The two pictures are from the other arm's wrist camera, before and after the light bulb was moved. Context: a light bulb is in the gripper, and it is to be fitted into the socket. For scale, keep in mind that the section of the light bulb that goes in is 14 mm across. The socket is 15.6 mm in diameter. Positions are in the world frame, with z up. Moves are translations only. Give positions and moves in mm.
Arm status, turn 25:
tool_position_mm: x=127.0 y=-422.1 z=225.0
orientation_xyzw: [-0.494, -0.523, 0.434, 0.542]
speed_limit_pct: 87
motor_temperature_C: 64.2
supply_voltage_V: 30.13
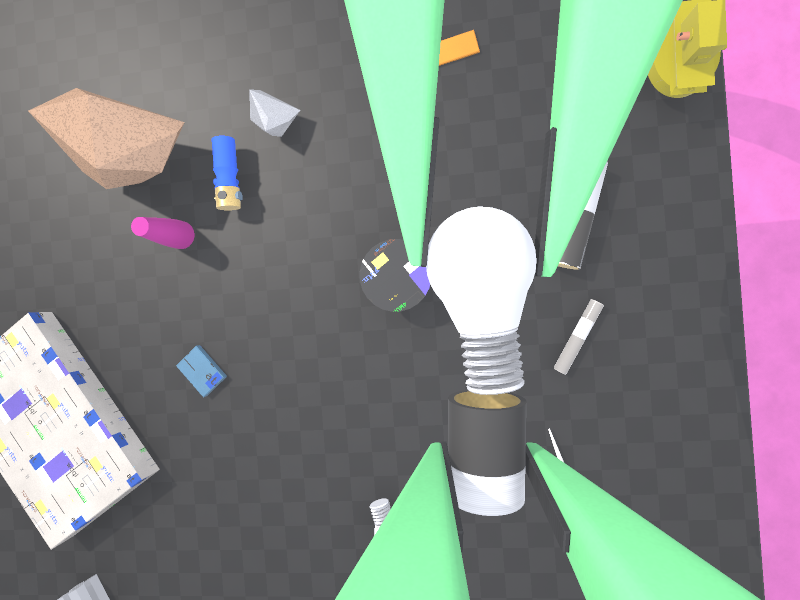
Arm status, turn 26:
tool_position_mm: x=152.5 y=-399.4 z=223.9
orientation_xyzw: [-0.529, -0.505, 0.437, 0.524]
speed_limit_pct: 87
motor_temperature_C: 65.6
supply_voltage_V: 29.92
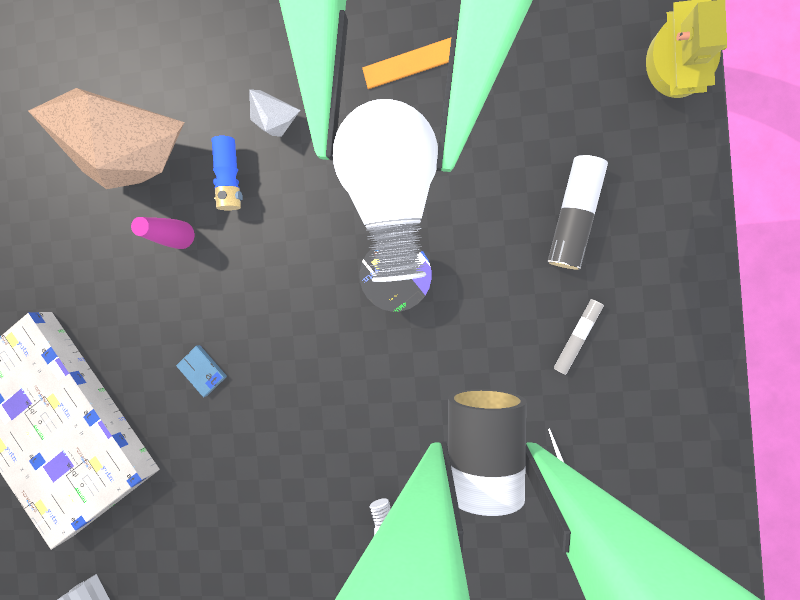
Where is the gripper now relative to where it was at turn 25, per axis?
x=25.5 y=22.7 z=-1.1

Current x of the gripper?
152.5

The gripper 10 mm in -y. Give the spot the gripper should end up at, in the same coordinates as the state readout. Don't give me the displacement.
x=152.5 y=-409.4 z=223.9
